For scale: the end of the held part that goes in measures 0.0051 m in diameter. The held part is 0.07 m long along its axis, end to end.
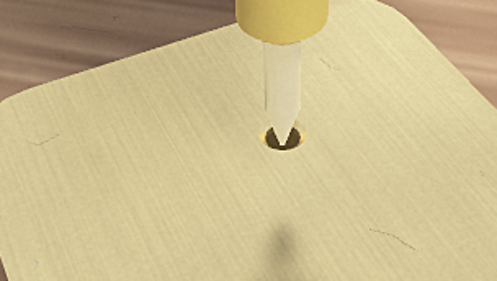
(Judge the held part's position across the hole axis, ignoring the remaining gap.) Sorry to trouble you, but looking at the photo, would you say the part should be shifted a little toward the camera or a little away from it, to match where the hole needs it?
away
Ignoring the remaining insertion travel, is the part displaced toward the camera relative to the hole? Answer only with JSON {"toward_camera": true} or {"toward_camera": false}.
{"toward_camera": true}
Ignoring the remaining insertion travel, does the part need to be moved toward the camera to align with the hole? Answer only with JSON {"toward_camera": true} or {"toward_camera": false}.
{"toward_camera": false}
